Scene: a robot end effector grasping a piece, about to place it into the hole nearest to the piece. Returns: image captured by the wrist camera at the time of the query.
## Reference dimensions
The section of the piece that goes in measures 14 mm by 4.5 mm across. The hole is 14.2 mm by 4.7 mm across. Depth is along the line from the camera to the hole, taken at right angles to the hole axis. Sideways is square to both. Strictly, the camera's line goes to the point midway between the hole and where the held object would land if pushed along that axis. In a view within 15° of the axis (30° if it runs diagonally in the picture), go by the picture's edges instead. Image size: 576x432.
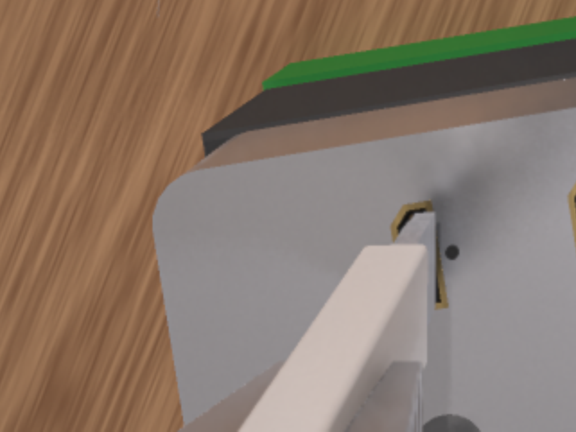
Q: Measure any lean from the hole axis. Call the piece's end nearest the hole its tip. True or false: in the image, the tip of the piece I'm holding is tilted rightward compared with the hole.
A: False

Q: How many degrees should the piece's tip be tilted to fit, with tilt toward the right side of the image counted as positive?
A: 2°

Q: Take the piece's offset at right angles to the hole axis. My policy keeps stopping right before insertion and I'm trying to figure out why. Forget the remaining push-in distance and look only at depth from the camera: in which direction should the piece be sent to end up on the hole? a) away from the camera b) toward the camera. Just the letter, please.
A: a

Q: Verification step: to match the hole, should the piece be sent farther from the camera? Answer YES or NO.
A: YES

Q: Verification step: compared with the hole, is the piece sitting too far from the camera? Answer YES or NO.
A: NO

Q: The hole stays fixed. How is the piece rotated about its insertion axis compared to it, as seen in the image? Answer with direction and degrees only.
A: clockwise 9 degrees

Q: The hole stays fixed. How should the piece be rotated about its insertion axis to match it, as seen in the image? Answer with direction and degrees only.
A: counterclockwise 9 degrees
